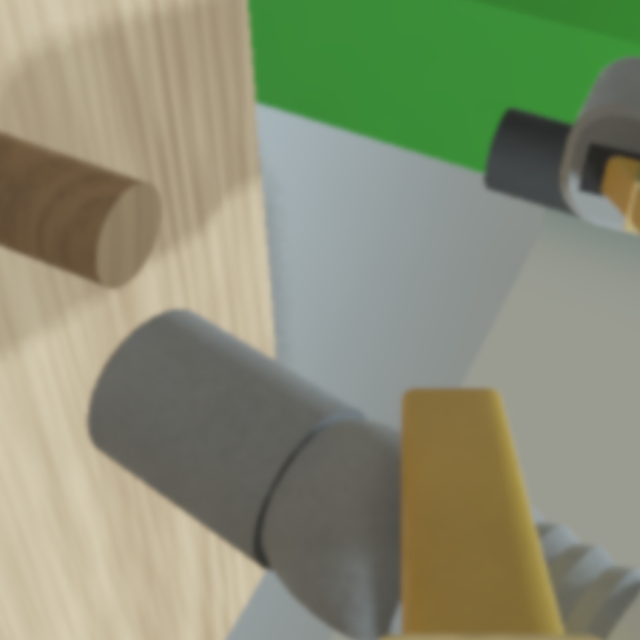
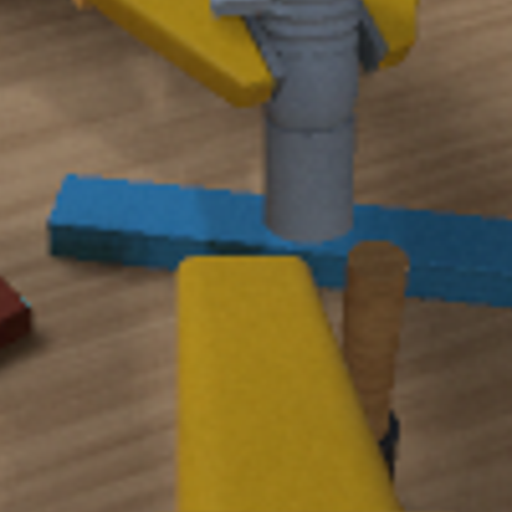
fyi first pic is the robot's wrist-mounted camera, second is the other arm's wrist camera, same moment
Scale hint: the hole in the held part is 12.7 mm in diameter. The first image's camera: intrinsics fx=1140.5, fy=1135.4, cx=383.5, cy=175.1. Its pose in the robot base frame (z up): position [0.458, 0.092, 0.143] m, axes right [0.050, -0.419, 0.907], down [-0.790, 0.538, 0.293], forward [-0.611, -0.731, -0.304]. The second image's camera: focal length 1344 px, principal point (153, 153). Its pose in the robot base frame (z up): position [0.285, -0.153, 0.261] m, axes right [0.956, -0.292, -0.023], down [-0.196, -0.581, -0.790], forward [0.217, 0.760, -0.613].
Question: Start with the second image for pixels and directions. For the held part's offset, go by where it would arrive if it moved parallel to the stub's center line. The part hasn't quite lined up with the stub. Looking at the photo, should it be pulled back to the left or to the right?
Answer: It should be pulled back to the right.
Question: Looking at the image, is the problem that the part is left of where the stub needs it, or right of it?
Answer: It's left of it.
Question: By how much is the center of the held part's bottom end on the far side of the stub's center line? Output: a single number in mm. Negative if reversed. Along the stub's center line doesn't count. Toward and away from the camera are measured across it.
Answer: 1.8
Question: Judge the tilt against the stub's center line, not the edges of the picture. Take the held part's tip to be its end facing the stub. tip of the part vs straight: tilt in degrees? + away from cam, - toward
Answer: -12°
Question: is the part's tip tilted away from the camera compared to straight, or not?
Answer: no
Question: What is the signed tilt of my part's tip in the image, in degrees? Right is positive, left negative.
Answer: 4°
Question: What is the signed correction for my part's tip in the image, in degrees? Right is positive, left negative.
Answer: -4°
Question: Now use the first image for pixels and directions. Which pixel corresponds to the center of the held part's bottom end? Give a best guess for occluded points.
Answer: (149, 381)
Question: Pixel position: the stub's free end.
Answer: (130, 235)
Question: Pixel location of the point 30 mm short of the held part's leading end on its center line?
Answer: (377, 530)
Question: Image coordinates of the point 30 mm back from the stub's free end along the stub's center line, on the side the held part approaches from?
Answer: (390, 331)
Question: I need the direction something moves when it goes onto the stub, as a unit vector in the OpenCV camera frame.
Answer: [-0.91, -0.29, 0.30]
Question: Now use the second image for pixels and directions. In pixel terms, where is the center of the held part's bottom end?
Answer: (308, 222)
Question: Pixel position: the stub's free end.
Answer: (378, 260)
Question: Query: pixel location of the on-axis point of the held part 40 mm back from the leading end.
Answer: (308, 26)
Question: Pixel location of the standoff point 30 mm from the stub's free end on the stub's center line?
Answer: (391, 136)
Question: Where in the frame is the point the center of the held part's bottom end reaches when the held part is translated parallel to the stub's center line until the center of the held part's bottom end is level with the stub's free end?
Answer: (307, 247)
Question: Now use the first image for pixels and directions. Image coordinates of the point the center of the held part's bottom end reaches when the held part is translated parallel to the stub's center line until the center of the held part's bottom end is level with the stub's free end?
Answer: (97, 359)
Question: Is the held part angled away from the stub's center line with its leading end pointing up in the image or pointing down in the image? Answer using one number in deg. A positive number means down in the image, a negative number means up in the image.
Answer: -8
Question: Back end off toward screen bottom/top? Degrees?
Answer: Toward screen bottom, 8°
